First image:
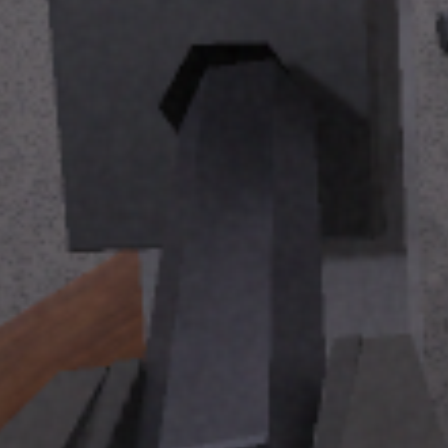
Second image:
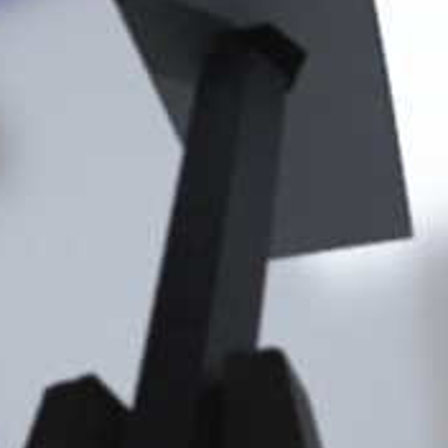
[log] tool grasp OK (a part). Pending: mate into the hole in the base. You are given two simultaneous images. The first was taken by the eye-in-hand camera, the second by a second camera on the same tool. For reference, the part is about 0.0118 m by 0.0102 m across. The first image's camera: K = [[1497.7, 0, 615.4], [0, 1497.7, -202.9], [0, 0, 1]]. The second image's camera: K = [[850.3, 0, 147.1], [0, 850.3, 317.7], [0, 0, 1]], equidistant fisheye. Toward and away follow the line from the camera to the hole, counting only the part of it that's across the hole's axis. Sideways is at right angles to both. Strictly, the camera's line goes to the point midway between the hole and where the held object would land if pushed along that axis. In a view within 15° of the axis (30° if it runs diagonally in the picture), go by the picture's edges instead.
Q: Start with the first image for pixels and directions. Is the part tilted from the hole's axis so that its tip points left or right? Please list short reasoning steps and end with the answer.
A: Tip at (248, 114)
30 mm back along its center line: (238, 289)
If it were straight, that would be at (182, 282)
The difference has a component of 54.8 px right
At about 14.2 px/mm, that's 54.8 / 14.2 = 3.9 mm
Its rear end leans asin(3.9 / 30) = 7° that way, so its tip points left
Answer: Left

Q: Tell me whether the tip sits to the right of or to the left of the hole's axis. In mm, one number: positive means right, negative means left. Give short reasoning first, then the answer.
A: Tip at (248, 114), hole at (233, 104)
Gap along the axis ≈ 2.6 mm
Pushed straight in, it lands at (252, 102)
Its miss has a component of 17.2 px right
Scale that way ≈ 10.99 px/mm
Offset = 17.2 / 10.99 = 1.6 mm
Answer: 1.6

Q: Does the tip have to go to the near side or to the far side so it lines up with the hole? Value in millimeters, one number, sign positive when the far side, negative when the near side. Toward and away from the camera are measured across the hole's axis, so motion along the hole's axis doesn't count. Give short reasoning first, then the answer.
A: The first image: tip at (248, 114), hole at (233, 104)
The second image: tip at (240, 81), hole at (253, 63)
Let g be the gap along the axis, d the offset away from the first image's camera, and s the offset to the right in the first image
s ≈ 1.6 mm
In the first image it looks 0.4 mm out along the axis: 0.41 g + 0.91 d - 0.01 s = 0.4
In the second image it looks 2.0 mm out along the axis: 0.66 g - 0.73 d - 0.16 s = 2.0
Solving: g = 2.6 mm, d = -0.7 mm
Answer: 0.7
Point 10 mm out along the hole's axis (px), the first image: (214, 149)
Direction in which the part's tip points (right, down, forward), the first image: [-0.21, -0.22, 0.95]
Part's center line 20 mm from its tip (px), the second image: (221, 209)
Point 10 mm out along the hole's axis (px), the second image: (257, 121)
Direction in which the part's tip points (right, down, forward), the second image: [0.17, -0.85, 0.50]
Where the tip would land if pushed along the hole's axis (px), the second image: (239, 66)
